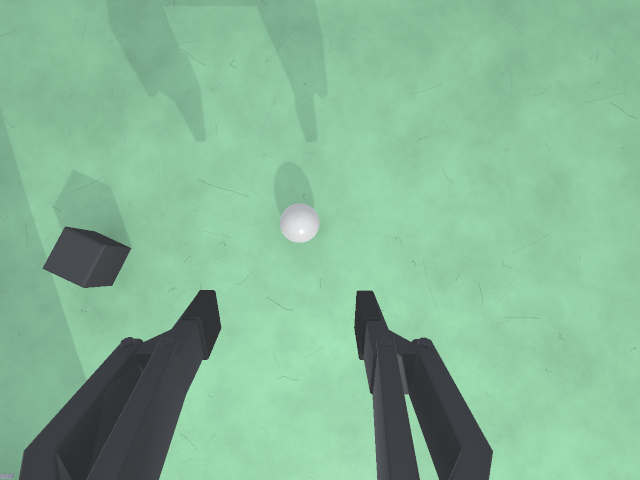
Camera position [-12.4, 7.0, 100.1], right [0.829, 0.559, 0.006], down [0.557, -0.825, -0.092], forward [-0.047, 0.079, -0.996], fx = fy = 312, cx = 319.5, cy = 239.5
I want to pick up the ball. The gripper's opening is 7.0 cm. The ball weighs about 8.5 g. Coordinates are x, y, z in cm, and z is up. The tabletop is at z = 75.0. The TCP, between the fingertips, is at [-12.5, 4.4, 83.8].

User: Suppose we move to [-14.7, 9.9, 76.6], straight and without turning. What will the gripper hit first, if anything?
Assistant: Nothing

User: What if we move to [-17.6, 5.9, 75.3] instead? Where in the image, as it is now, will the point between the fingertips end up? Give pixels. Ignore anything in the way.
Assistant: [257, 243]

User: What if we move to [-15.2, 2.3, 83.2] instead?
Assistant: [225, 312]

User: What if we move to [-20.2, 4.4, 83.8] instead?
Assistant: [167, 227]

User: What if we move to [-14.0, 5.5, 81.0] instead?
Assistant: [282, 274]
